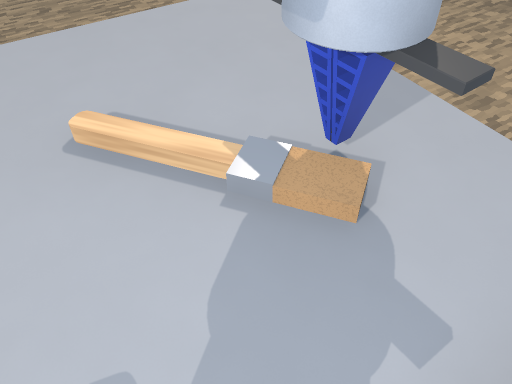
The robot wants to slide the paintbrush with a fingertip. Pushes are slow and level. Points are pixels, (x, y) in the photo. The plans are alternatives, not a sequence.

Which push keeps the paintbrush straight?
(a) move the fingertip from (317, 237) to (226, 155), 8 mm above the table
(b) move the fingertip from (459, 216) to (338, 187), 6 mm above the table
(b)
